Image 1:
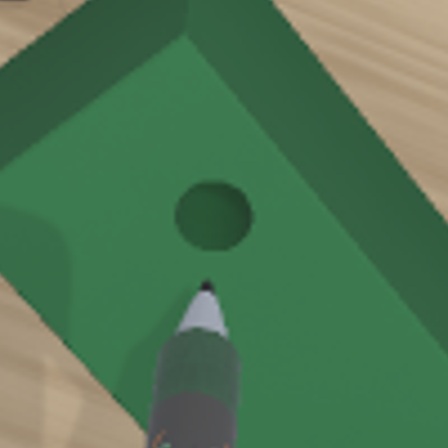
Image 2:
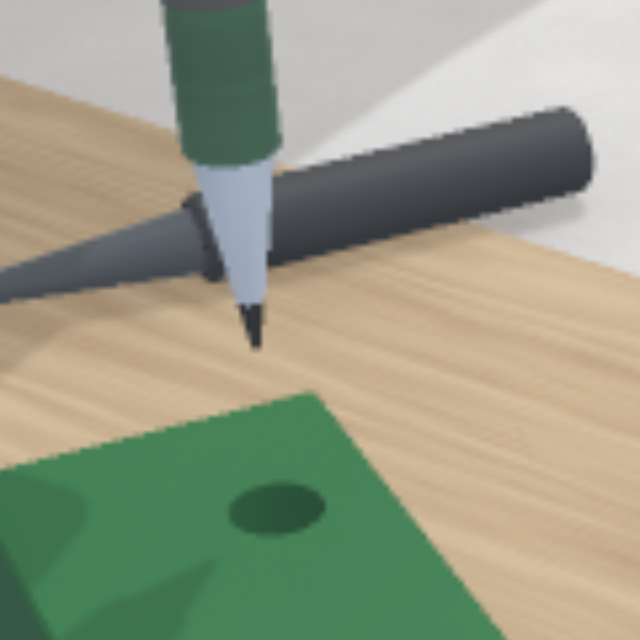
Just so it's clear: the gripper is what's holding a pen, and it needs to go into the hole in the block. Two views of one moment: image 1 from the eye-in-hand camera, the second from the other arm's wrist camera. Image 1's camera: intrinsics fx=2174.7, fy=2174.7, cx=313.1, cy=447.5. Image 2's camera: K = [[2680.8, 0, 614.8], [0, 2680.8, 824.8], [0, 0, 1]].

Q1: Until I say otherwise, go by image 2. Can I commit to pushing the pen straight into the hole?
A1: Yes. It's lined up and straight, so push it straight in.
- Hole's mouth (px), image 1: (213, 216)
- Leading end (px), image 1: (207, 282)
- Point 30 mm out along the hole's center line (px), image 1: (201, 339)
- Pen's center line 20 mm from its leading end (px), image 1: (198, 371)
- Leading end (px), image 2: (256, 346)
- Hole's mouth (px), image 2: (276, 509)
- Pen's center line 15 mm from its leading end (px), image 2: (236, 186)
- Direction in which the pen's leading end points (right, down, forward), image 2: [0.02, 0.77, 0.64]
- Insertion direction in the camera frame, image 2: [0.02, 0.77, 0.64]
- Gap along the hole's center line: 16.6 mm
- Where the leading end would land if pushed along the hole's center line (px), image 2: (275, 510)
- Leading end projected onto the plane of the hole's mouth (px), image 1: (213, 217)
